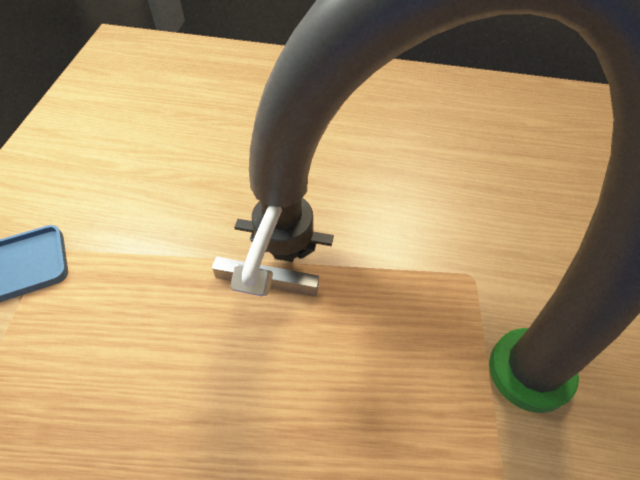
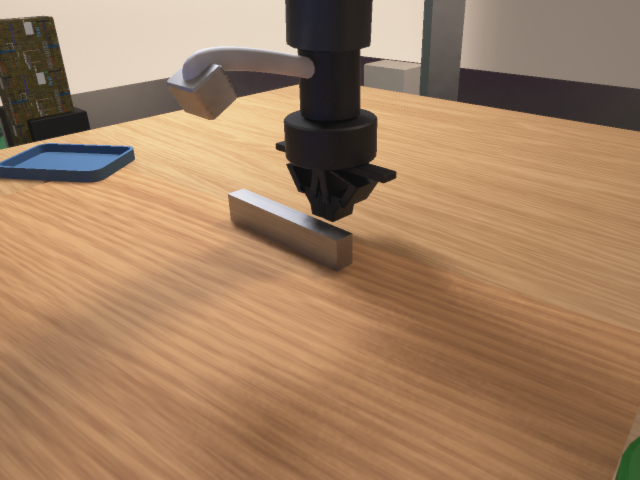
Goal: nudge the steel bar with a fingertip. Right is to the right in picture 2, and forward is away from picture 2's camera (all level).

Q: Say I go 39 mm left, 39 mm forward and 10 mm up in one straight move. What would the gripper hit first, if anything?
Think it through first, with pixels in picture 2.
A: Path of the gripper's tip: (332, 213) to (286, 186)
Height above the table: 16 mm to 26 mm
Nothing is in the way.
Answer: Nothing
